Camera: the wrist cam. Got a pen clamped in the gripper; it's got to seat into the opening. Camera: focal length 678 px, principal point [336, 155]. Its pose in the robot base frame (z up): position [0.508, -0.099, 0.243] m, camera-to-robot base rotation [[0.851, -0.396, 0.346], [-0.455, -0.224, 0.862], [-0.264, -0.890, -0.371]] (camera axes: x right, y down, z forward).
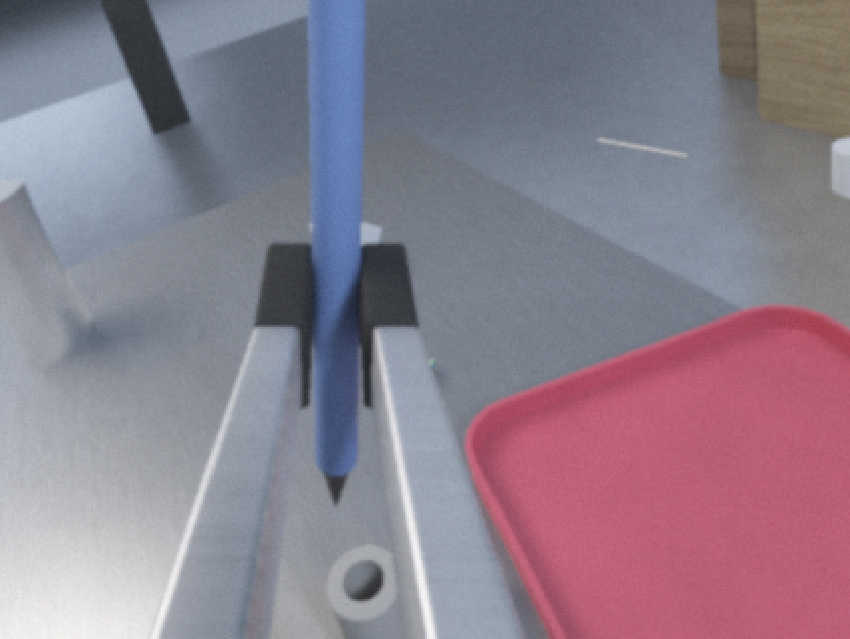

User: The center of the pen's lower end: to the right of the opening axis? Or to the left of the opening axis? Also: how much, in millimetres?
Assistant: 0.4 mm right
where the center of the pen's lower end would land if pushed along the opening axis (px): [365, 579]
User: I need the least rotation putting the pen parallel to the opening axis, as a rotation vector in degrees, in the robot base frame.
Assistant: [-8, -13, 0]
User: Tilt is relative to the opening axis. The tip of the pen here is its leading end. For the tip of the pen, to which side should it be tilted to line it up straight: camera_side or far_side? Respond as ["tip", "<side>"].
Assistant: ["tip", "camera_side"]
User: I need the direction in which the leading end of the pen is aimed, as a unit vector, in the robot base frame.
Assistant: [-0.22, 0.14, -0.96]
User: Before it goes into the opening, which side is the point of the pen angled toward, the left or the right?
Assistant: It's angled toward the left.
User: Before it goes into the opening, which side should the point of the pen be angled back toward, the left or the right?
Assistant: It should be angled back toward the right.
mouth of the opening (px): [363, 580]
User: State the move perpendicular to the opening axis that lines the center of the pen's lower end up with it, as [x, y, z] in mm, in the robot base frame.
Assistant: [-0.4, 0.2, 0.0]
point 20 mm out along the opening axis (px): [344, 530]
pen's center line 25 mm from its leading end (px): [336, 431]
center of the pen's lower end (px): [336, 503]
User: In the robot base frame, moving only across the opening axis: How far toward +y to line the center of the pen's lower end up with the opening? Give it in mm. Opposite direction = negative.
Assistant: 0.2
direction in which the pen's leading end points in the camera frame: [0.00, 0.92, 0.40]
